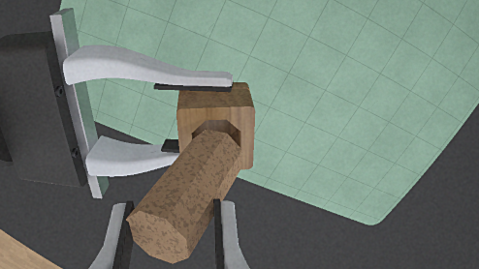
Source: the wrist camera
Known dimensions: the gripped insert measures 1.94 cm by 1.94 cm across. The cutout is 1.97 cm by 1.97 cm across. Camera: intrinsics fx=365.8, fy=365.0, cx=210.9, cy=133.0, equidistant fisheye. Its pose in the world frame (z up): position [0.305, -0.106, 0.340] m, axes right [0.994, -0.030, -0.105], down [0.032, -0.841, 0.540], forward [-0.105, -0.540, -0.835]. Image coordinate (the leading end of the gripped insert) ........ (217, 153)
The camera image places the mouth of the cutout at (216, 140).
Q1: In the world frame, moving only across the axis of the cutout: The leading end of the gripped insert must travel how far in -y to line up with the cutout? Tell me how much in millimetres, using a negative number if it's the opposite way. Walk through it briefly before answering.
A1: Move right ≈ 0.1 mm, along [0.99, 0.03, -0.13]
Move away from the camera ≈ 3.6 mm, along [0.03, -1.00, 0.00]
y: 0.1 × 0.03 + 3.6 × -1.0 = -3.6 mm
Final answer: 3.6
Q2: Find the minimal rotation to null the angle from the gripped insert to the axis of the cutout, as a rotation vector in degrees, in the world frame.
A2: [0, 24, 0]
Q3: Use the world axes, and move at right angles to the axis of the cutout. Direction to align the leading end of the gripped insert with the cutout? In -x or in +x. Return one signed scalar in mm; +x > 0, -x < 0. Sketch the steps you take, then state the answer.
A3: Move right ≈ 0.1 mm, along [0.99, 0.03, -0.13]
Move away from the camera ≈ 3.6 mm, along [0.03, -1.00, 0.00]
x: 0.1 × 0.99 + 3.6 × 0.03 = 0.2 mm
Final answer: 0.2
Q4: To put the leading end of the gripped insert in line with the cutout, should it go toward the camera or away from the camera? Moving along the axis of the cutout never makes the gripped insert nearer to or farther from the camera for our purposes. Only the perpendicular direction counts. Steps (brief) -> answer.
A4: Tip at (217, 153), cutout at (216, 140)
Gap along the axis ≈ 13.7 mm
Pushed straight in, it lands at (215, 133)
Its miss has a component of 7.5 px toward the camera
Scale that way ≈ 2.08 px/mm
Offset = 7.5 / 2.08 = 3.6 mm
Final answer: away
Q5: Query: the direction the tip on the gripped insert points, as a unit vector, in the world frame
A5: [0.29, -0.01, -0.96]
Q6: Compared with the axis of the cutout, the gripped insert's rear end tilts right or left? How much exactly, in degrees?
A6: left, 24 degrees
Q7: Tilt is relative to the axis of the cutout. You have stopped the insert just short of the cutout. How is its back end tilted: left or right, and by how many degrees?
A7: Left, 24°
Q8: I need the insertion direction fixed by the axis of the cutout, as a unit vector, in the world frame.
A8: [-0.13, -0.01, -0.99]
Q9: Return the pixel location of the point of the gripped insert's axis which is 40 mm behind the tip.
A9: (164, 227)
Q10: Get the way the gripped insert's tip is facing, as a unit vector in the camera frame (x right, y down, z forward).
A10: [0.39, -0.50, 0.77]
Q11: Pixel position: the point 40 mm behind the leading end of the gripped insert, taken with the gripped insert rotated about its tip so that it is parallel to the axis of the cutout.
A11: (222, 235)
